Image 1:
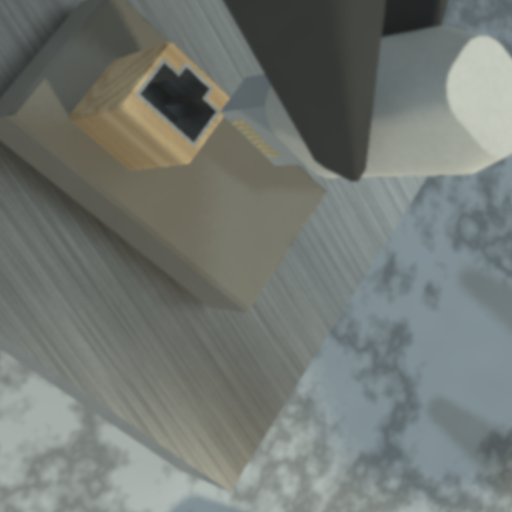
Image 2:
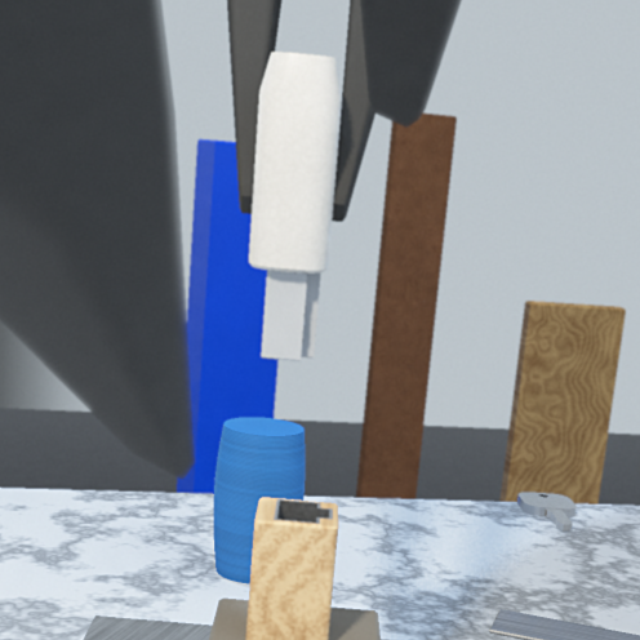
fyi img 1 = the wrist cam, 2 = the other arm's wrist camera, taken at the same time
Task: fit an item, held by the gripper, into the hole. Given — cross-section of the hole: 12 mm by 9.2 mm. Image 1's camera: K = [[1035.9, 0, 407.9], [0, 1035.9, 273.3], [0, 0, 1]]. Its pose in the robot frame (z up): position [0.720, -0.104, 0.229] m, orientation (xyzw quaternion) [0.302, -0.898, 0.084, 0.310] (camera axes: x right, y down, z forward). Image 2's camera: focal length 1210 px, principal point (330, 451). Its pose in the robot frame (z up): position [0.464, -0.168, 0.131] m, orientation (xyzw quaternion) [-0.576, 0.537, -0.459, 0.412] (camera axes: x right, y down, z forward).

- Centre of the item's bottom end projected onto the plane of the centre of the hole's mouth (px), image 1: (174, 136)
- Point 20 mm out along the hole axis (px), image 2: (306, 403)
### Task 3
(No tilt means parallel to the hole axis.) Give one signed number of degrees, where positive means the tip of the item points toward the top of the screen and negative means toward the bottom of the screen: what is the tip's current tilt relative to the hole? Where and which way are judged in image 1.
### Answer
2
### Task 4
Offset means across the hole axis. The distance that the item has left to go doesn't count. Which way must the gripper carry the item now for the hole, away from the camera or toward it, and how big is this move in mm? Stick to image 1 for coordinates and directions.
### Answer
Away from the camera, 2.2 mm.
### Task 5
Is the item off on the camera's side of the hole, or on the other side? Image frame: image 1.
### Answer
the camera's side
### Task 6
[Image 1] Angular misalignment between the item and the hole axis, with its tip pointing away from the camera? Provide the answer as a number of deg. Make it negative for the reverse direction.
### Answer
-1
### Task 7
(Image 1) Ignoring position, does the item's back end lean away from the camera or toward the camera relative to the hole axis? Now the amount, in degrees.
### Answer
1° away
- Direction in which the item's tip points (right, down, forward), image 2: [-0.08, 0.96, 0.27]
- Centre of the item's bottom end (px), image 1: (259, 122)
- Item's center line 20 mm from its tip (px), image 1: (339, 113)
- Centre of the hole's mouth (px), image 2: (297, 511)
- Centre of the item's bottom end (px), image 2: (282, 353)
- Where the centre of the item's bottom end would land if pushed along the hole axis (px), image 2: (269, 513)
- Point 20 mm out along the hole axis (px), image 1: (235, 90)
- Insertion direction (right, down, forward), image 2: [-0.09, 0.97, 0.24]
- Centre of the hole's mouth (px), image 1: (179, 103)
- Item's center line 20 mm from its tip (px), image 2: (291, 236)
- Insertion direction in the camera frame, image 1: [-0.61, -0.04, 0.79]
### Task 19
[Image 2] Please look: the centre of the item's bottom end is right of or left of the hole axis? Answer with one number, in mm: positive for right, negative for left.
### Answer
-5.0
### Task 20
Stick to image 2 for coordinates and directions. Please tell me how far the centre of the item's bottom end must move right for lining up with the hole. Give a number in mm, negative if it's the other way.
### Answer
5.0
